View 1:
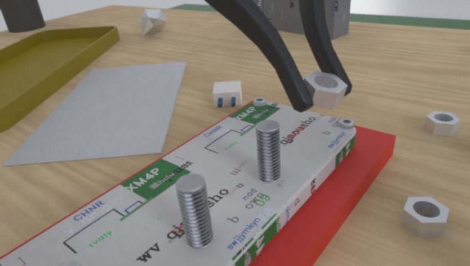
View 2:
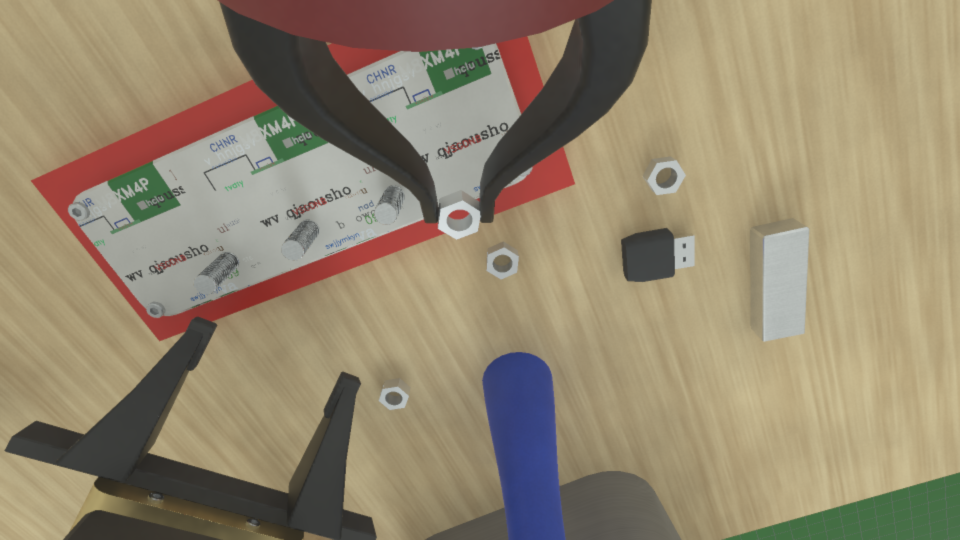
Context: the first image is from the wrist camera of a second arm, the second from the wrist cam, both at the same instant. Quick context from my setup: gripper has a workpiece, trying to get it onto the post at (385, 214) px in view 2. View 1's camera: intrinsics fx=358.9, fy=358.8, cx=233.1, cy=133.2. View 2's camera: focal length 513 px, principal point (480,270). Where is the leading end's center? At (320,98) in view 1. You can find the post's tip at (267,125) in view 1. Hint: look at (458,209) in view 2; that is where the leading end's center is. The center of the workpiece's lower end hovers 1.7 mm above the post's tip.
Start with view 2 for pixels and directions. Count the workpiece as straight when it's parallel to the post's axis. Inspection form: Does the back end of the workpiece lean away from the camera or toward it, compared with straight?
The back end leans 11° away from the camera.

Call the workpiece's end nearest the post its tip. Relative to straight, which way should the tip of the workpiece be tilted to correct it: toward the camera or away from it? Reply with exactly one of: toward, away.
away

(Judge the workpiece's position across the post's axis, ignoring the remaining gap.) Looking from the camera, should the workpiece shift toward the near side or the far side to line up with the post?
Far side

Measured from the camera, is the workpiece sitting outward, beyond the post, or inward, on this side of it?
Inward

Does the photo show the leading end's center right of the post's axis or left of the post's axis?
right

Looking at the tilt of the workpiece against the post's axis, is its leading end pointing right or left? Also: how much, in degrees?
9 degrees left

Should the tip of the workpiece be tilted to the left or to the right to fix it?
The tip should be tilted to the right.
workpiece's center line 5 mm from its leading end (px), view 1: (324,86)
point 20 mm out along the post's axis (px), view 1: (265,65)
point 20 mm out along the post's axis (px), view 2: (375,237)
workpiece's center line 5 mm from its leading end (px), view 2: (459,217)
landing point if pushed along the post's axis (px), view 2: (458,207)
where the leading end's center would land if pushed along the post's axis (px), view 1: (320,102)
